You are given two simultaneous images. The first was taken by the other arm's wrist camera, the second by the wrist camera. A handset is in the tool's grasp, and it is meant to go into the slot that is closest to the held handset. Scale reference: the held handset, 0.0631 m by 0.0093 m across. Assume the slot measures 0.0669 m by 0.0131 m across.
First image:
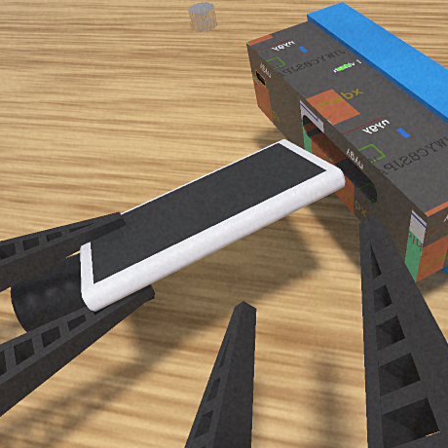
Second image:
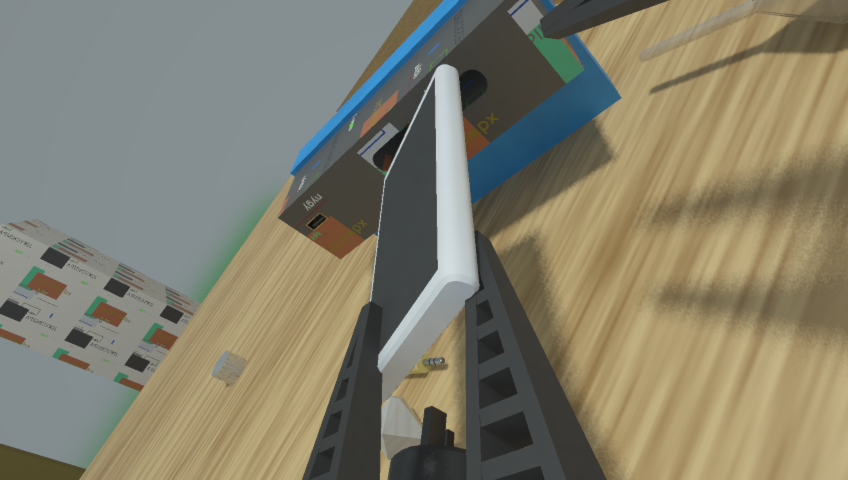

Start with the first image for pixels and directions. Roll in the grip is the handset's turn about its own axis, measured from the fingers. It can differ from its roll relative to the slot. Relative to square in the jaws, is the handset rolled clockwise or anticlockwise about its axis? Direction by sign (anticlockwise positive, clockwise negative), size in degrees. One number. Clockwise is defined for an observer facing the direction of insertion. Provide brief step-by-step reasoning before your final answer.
Across its tip, its midline runs from (310, 152) to (314, 166)
Square in the fingers, that would run from (311, 154) to (313, 165)
So it's rolled about 21° anticlockwise
=> 21
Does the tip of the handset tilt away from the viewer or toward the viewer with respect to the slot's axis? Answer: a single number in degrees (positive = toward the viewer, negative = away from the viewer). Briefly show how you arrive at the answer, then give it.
If it were straight, the handset would be seen about 70° from end-on
It's seen about 72° from end-on
Its tail end leans 72 - 70 = 2° away from the viewer, so its tip points toward the viewer
=> 2
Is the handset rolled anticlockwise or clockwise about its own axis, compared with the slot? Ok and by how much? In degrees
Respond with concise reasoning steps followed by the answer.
Across its tip, its midline runs from (310, 152) to (314, 166)
Matched to the slot, that would run from (311, 154) to (313, 165)
So it's rolled about 21° anticlockwise
=> anticlockwise, 21°
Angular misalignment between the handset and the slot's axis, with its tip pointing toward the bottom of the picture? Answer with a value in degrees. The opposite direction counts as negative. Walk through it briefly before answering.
Tip at (312, 159)
50 mm back along its center line: (213, 206)
If it were straight, that would be at (212, 203)
The difference has a component of 3.6 px toward the bottom of the picture
At about 2.32 px/mm, that's 3.6 / 2.32 = 1.6 mm
Its tail end leans asin(1.6 / 50) = 2° that way, so its tip points toward the top of the picture
=> -2
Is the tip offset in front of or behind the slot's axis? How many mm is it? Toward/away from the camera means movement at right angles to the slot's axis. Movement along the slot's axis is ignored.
in front, 4.4 mm
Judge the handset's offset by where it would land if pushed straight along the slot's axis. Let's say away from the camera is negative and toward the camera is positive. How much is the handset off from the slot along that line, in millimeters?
+4.4 mm
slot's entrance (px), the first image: (336, 156)
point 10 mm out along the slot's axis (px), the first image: (318, 164)
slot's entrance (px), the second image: (426, 125)
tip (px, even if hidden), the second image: (418, 131)
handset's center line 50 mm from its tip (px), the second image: (415, 207)
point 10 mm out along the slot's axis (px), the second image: (425, 136)
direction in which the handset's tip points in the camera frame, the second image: [0.01, -0.70, 0.72]
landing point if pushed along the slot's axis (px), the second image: (419, 116)
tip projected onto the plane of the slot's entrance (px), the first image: (337, 148)
